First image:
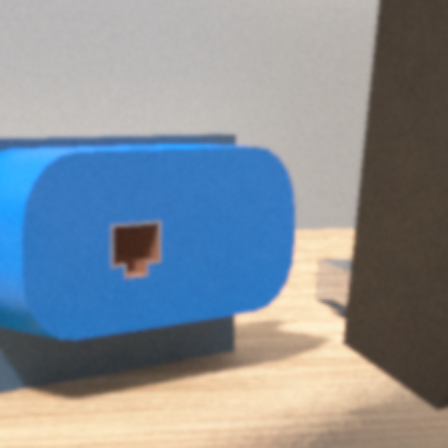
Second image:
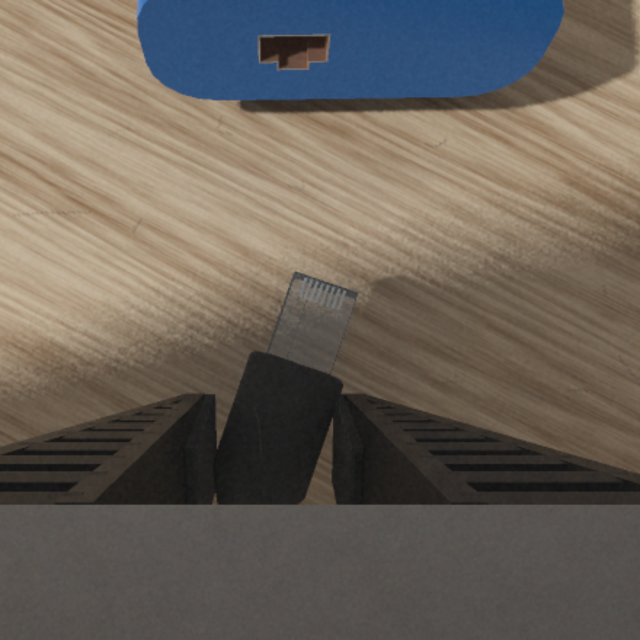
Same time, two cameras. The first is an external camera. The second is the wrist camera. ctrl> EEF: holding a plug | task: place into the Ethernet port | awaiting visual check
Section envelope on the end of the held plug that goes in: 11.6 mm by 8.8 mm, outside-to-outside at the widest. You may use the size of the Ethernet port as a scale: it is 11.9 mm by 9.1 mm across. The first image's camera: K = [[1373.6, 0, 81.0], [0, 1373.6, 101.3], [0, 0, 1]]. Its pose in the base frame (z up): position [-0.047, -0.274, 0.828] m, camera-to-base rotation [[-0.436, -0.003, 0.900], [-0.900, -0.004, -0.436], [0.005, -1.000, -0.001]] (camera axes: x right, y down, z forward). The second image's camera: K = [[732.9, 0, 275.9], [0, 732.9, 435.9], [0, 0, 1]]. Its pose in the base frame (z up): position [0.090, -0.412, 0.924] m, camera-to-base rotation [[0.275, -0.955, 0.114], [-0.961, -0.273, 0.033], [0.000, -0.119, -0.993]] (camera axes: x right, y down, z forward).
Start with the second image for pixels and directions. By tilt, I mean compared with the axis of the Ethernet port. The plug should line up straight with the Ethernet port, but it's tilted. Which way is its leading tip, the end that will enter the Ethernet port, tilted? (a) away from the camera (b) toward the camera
b
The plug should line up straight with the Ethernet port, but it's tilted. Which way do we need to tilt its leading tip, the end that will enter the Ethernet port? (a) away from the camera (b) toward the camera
a
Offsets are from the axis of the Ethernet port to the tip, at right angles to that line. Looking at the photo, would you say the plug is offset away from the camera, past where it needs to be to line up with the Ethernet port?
Yes
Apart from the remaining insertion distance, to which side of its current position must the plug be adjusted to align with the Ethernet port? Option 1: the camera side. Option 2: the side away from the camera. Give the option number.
1
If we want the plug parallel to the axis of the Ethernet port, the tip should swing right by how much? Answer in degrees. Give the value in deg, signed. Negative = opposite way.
-20
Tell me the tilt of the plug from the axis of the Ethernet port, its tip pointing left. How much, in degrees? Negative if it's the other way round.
-20
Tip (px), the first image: (346, 278)
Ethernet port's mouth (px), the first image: (136, 244)
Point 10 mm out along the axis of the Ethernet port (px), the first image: (176, 248)
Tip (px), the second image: (325, 285)
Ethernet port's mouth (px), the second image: (293, 48)
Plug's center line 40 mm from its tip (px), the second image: (251, 501)
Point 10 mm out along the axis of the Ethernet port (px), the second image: (294, 101)
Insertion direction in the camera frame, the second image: [-0.02, -0.99, 0.12]
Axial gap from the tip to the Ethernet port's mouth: 42.8 mm
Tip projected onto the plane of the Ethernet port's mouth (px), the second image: (320, 57)
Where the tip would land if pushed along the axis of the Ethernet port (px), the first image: (154, 255)
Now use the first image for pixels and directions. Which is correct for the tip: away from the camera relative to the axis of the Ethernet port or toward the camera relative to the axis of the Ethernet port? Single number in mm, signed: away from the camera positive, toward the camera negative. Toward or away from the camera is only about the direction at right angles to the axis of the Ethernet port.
+5.2
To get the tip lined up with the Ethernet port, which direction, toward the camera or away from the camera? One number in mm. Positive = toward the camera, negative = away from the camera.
+5.2
